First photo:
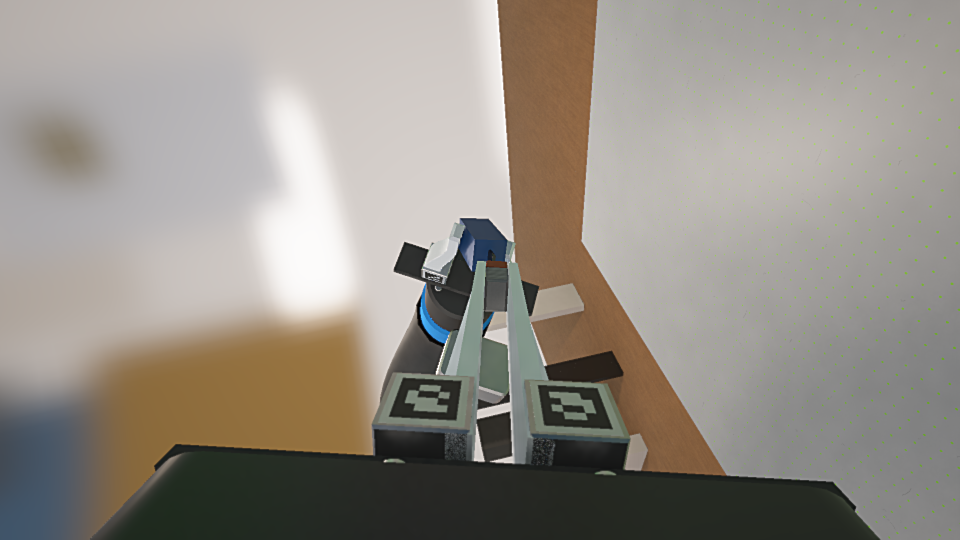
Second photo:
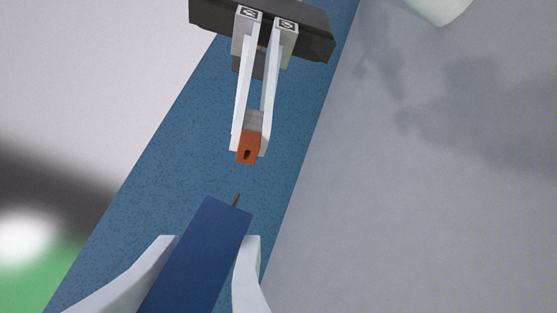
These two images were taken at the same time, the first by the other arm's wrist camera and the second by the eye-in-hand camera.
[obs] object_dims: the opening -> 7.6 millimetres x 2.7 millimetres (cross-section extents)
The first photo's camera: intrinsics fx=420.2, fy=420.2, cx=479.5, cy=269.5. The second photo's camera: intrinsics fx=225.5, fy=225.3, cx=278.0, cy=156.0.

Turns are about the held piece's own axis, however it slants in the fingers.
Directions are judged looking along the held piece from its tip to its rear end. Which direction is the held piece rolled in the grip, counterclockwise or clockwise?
counterclockwise

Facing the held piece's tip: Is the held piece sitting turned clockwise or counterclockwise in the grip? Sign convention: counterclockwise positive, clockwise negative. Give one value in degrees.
13

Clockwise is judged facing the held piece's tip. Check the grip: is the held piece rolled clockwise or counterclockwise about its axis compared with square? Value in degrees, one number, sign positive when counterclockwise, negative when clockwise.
13
